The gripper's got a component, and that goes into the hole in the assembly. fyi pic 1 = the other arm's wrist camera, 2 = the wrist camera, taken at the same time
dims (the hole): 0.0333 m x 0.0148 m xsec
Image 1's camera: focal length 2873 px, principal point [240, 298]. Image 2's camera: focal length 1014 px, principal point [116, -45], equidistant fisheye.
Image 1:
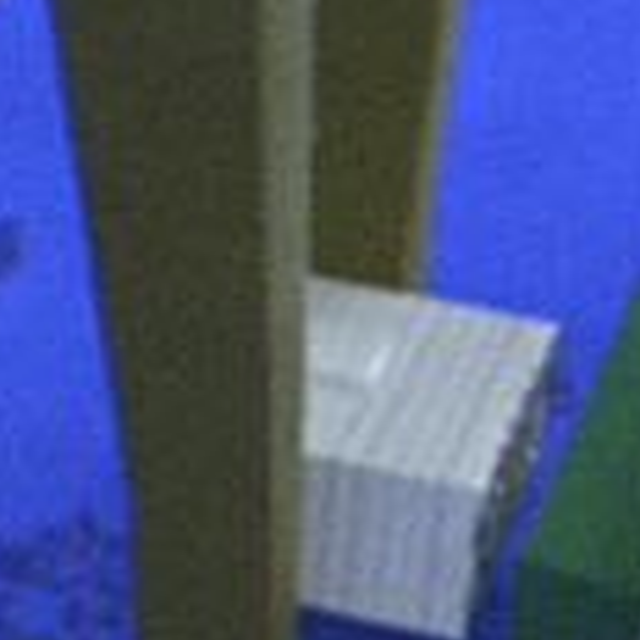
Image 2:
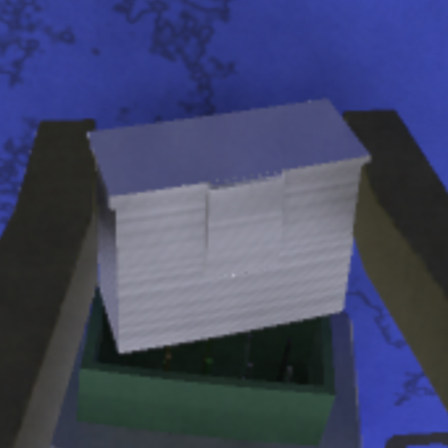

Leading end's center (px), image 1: [511, 475]
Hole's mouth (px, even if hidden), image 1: [569, 474]
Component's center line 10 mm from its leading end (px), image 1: [401, 451]
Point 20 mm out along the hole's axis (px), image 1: [354, 409]
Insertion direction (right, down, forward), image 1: [0.93, 0.27, -0.26]
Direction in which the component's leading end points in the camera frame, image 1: [0.96, 0.20, -0.22]
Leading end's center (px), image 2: [219, 301]
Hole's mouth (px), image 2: [211, 339]
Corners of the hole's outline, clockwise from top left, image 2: [105, 292], [320, 315], [324, 386], [92, 362]
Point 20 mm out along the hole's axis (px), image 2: [229, 238]
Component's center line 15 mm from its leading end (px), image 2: [223, 222]
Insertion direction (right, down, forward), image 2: [-0.07, 0.90, 0.42]
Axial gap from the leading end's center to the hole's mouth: 5 mm
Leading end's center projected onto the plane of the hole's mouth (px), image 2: [215, 326]
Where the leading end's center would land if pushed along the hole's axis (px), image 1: [568, 493]
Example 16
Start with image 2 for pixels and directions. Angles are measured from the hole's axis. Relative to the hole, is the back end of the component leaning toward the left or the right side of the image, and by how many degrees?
Toward the left side, 5 degrees
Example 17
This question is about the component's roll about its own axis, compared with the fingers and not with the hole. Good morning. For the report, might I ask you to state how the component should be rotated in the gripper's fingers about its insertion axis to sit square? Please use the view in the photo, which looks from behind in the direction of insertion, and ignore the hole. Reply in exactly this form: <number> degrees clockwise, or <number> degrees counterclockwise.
11 degrees clockwise
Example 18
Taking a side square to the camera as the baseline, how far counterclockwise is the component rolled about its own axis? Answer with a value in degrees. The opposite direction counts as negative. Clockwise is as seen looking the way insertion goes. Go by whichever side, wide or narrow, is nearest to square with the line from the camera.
19
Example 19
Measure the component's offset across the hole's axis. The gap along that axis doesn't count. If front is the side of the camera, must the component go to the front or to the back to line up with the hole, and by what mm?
To the front, 3 mm.
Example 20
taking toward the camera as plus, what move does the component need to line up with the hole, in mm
+3 mm
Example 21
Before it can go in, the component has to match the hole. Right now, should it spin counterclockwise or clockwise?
clockwise
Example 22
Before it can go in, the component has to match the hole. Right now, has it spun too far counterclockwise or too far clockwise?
counterclockwise
